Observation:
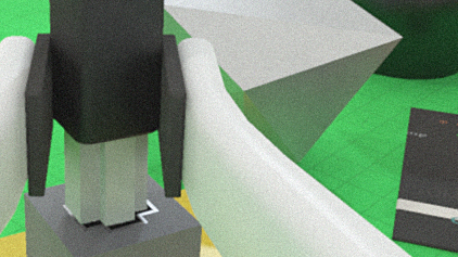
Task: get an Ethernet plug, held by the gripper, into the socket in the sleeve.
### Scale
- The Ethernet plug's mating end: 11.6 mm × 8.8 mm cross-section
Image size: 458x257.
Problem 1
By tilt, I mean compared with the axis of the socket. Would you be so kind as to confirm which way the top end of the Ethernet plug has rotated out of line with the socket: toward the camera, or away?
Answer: Away
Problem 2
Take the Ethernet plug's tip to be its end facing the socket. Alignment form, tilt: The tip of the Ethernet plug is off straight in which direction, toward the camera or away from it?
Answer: The tip is off straight by 3° toward the camera.
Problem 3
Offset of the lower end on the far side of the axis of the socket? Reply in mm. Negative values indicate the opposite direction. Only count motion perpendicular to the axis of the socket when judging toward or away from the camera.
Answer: -1.7
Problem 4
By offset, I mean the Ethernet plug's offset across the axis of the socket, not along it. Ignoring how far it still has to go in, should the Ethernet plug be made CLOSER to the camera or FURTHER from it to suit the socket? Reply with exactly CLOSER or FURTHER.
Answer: FURTHER
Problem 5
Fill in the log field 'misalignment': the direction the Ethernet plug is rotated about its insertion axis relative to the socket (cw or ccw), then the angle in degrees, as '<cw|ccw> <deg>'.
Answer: cw 3
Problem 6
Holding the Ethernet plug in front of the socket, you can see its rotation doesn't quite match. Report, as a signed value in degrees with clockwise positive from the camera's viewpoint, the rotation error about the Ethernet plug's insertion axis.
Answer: +3 degrees
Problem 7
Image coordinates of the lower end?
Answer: (105, 208)
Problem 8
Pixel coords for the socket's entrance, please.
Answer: (110, 208)
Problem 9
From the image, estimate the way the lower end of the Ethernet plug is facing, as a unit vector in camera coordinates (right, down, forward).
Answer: [0.00, 0.93, 0.37]
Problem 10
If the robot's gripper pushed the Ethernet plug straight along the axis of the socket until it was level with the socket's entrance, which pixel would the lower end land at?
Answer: (105, 213)
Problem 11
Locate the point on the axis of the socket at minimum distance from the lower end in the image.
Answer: (110, 202)
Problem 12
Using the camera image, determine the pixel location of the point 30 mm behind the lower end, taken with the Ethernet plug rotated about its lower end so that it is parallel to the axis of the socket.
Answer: (107, 35)
